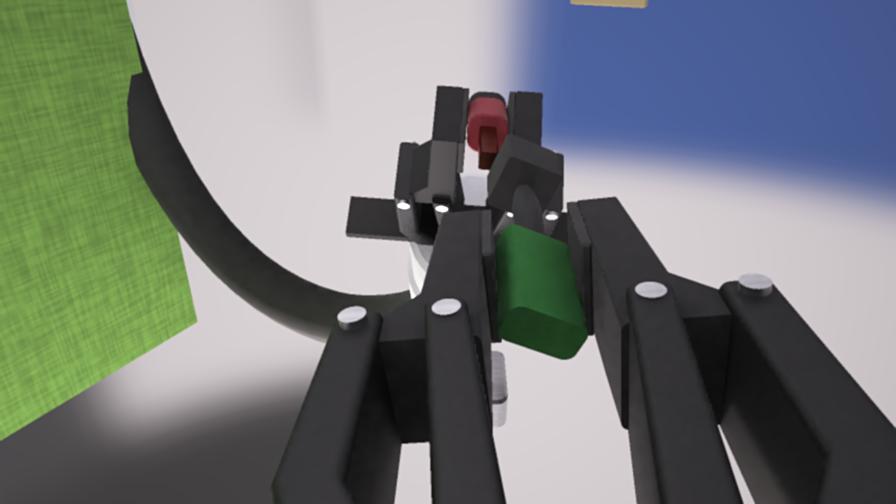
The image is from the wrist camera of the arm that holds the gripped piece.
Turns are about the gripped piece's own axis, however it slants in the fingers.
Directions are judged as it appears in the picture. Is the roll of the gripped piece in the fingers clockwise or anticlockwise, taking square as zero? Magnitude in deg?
clockwise, 29°

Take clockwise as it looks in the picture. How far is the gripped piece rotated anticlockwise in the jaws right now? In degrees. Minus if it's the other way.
-29

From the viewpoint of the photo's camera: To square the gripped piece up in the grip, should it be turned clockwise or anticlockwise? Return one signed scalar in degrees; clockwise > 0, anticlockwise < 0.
-29

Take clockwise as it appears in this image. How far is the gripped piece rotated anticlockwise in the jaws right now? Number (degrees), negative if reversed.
-29
